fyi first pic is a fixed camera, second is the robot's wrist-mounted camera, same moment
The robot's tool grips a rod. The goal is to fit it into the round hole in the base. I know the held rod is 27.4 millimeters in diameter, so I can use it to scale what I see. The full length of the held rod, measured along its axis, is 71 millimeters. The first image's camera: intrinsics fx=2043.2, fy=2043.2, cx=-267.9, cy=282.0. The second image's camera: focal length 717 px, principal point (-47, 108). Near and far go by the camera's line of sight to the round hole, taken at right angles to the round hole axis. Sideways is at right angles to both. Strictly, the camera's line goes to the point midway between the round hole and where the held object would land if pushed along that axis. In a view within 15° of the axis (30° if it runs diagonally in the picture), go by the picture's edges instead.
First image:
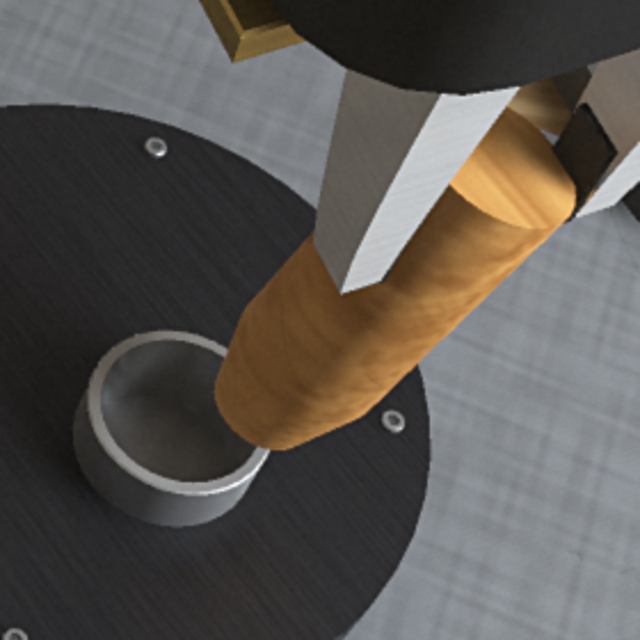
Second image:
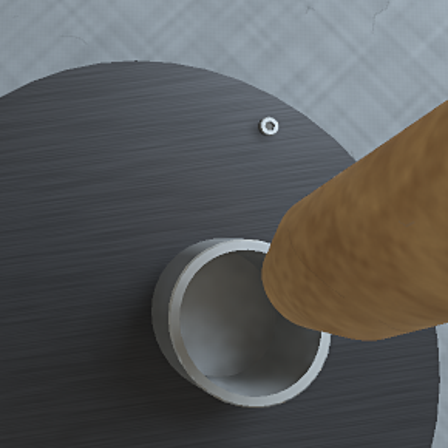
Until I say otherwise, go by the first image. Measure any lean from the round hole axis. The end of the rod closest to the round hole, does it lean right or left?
It leans left.

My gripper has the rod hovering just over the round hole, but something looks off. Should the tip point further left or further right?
Further right.

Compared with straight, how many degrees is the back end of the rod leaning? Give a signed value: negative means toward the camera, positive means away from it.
+12°

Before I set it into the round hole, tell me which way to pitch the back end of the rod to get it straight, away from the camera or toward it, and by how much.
Toward the camera by 12°

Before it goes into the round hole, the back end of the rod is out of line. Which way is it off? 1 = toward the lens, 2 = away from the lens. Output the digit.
2

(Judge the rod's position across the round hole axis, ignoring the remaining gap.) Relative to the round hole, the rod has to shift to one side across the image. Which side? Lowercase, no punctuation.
left

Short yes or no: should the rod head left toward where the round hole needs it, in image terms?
Yes
